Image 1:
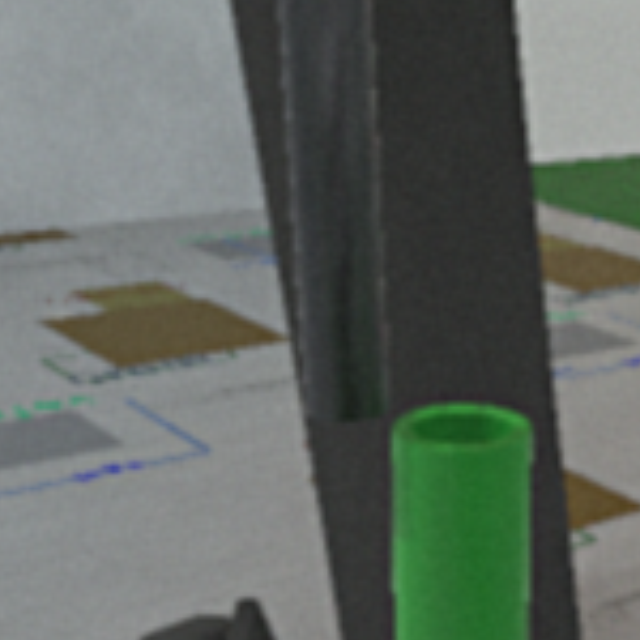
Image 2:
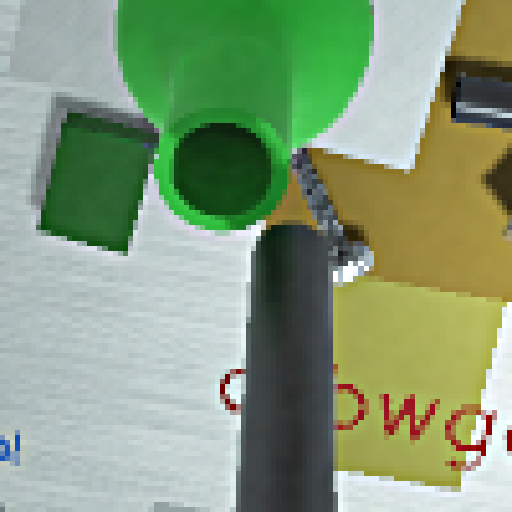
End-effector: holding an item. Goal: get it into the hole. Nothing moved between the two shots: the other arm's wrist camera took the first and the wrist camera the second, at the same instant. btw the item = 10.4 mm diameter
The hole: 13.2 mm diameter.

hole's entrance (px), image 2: [221, 170]
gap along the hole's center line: 1.7 mm
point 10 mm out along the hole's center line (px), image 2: [216, 200]
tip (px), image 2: [291, 258]
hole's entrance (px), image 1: [462, 427]
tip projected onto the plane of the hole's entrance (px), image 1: [347, 422]
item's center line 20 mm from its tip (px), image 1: [339, 256]
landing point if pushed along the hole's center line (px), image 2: [291, 252]

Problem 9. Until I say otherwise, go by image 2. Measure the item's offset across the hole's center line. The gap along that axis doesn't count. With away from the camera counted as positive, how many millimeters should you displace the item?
-10.6 mm

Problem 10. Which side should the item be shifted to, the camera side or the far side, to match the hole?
The camera side, 10.6 mm.
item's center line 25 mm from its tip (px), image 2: [289, 351]
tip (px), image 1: [347, 409]
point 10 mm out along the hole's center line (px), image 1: [462, 352]

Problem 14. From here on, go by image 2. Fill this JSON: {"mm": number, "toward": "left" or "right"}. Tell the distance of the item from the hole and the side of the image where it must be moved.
{"mm": 10.1, "toward": "left"}

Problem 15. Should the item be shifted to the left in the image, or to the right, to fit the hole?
It should be shifted to the left.
